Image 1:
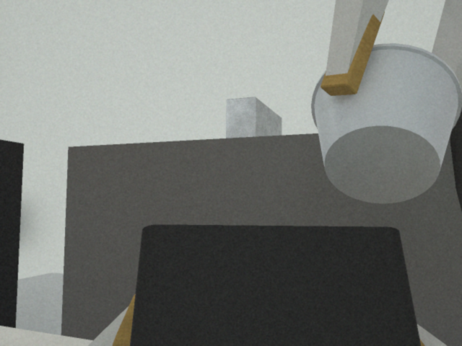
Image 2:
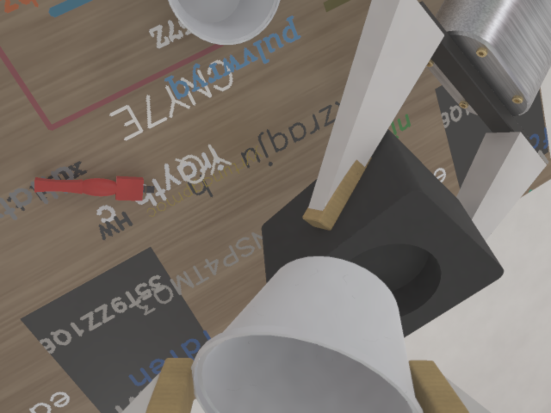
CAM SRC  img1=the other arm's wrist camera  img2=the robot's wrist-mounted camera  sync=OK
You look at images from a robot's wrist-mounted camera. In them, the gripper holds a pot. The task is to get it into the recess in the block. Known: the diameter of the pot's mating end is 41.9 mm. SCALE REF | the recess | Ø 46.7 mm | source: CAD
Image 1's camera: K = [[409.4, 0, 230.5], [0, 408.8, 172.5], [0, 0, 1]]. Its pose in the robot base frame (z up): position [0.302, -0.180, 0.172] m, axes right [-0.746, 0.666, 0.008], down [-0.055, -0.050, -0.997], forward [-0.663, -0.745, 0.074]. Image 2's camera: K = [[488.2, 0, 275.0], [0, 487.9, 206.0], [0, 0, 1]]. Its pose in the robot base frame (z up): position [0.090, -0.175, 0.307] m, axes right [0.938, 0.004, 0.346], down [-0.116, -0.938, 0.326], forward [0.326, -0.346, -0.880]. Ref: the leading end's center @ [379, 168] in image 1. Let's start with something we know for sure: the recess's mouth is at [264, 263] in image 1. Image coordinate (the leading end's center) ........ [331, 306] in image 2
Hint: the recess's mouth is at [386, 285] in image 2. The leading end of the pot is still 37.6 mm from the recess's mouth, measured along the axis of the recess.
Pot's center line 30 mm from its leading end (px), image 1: [381, 119]
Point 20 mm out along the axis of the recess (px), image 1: [262, 209]
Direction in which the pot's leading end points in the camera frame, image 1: [-0.27, 0.71, -0.65]
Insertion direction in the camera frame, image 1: [0.00, 0.89, -0.45]
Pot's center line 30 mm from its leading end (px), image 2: [309, 386]
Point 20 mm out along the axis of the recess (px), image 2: [399, 322]
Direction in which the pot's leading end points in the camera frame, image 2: [0.30, -0.57, 0.77]
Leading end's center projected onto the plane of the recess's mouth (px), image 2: [314, 231]
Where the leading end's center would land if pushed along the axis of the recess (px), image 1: [396, 264]
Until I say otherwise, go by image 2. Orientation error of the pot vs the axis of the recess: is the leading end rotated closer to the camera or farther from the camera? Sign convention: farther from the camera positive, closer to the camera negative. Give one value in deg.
7.1
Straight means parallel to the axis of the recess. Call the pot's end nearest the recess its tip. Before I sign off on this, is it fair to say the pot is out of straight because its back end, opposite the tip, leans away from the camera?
No
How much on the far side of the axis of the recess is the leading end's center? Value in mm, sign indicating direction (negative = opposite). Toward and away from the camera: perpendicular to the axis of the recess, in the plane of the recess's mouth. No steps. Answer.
-40.3
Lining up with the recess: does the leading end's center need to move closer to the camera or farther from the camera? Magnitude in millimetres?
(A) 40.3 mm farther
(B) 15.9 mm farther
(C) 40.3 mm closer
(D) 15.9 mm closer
A
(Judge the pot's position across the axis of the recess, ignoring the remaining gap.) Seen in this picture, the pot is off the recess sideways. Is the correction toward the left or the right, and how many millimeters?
Toward the right, 21.3 mm
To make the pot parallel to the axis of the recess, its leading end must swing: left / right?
Left
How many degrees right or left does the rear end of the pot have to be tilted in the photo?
20.7° right.
